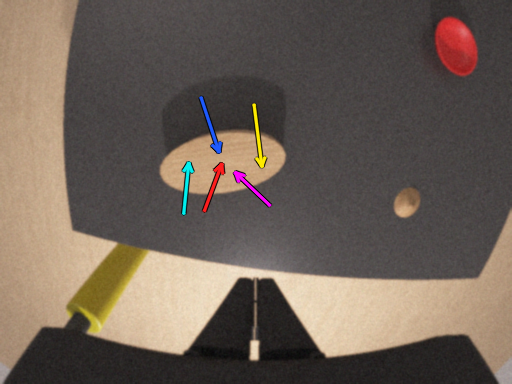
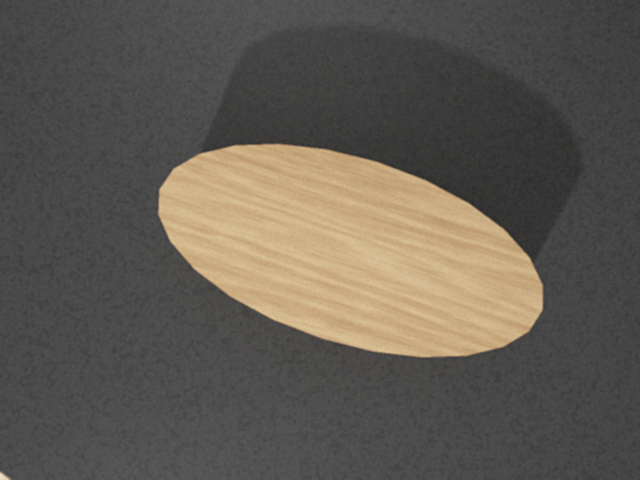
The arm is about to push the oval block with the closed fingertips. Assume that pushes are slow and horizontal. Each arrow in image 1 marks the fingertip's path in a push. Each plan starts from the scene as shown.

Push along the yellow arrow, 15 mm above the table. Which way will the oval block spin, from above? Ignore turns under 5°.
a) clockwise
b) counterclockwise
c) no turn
a

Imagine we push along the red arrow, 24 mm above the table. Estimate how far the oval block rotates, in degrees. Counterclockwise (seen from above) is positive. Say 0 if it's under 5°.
0

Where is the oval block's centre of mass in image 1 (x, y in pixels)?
(221, 161)

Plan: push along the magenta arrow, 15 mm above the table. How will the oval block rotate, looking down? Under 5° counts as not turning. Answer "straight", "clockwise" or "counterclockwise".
straight
